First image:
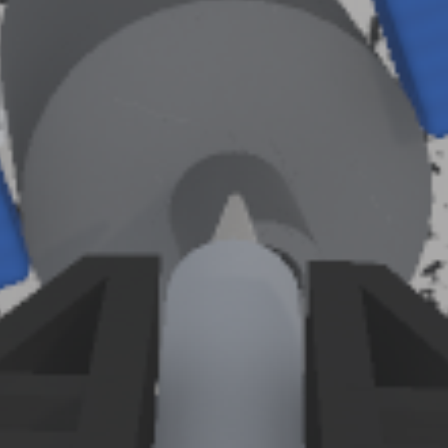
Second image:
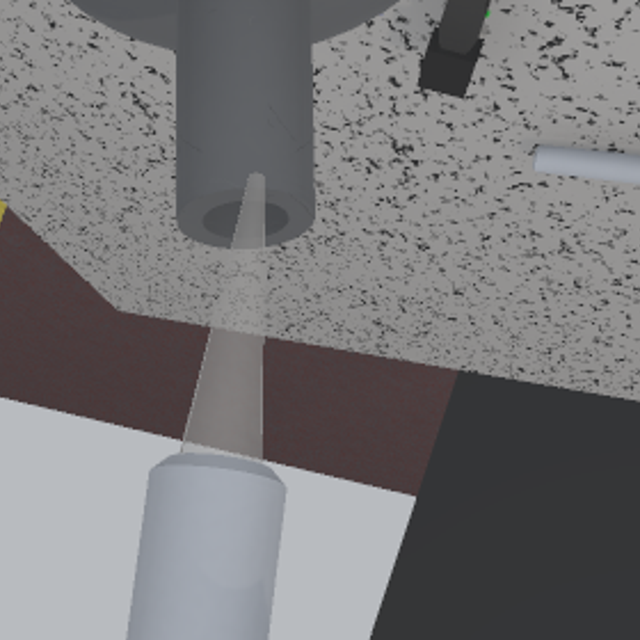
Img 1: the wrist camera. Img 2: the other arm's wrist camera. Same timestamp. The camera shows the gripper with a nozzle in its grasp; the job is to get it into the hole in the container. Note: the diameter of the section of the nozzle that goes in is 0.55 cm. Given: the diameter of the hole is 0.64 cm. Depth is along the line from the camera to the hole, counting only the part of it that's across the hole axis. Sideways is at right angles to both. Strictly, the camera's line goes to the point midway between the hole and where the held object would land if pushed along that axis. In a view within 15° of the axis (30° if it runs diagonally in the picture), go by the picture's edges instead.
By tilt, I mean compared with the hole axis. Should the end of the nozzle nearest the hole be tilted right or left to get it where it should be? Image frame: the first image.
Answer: left

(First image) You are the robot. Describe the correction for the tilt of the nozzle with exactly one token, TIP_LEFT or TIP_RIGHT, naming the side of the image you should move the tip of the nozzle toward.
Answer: TIP_LEFT

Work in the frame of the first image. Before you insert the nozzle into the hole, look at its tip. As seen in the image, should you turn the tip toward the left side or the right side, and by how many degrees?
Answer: The left side, 8 degrees

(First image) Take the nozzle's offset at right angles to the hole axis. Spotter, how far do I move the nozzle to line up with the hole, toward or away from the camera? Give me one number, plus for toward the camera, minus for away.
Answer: -7 mm

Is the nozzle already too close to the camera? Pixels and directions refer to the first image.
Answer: Yes

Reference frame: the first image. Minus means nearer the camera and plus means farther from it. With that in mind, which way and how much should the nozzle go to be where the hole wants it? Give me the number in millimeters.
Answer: +7 mm
